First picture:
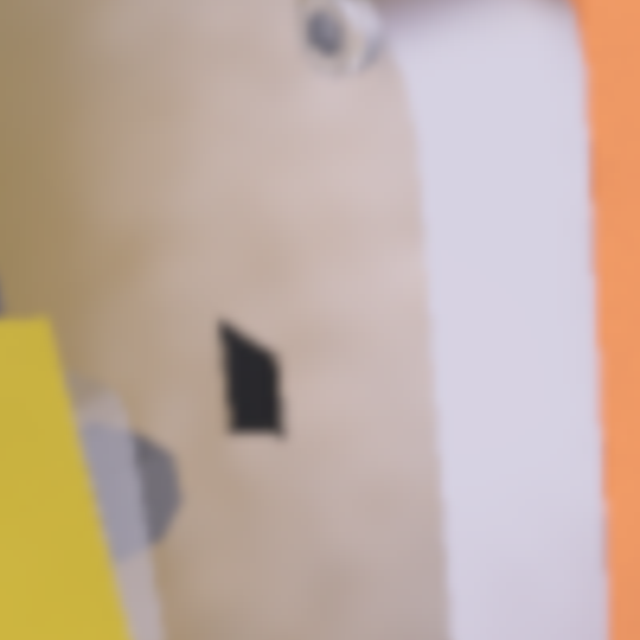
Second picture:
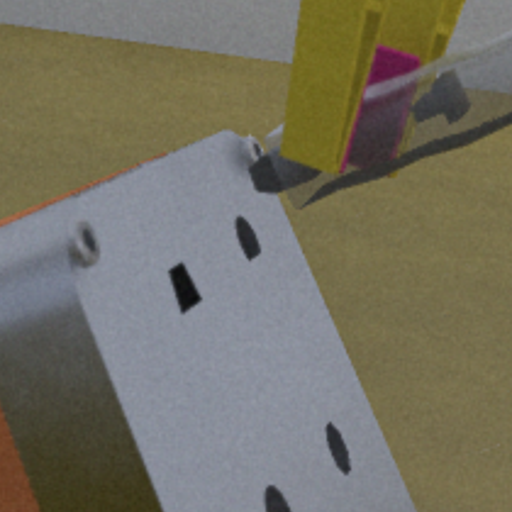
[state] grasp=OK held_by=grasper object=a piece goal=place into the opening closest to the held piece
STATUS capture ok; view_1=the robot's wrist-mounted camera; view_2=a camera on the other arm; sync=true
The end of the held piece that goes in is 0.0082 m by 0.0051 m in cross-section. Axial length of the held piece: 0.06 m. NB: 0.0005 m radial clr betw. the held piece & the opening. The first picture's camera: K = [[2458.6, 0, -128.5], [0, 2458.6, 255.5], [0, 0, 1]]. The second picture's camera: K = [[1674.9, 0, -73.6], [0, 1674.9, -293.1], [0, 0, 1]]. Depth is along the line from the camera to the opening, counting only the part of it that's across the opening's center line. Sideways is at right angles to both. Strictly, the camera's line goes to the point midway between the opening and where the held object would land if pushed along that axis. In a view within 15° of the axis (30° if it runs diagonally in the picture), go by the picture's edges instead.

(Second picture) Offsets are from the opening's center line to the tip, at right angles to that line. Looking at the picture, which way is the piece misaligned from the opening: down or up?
Up
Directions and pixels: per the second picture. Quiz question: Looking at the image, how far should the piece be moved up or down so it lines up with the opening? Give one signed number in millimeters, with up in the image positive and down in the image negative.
-10.1 mm
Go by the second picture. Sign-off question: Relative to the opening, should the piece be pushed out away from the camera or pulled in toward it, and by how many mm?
Out away from the camera, 4.3 mm
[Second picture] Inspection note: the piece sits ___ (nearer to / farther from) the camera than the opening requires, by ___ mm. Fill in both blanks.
Nearer to, 4.3 mm
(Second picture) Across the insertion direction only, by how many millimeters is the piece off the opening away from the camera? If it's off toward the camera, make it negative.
-4.3 mm
